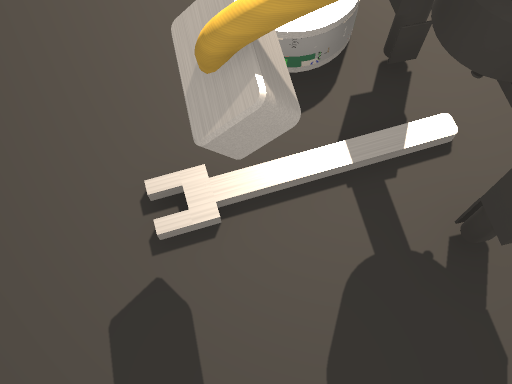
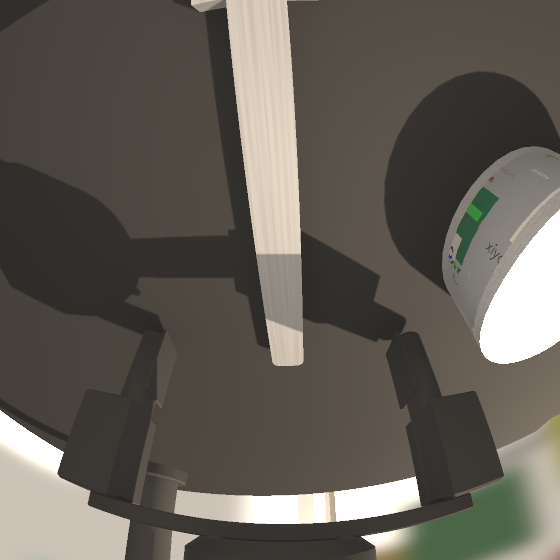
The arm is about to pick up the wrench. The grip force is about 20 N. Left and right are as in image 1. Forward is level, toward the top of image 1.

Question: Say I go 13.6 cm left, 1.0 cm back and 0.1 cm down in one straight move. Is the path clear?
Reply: No.
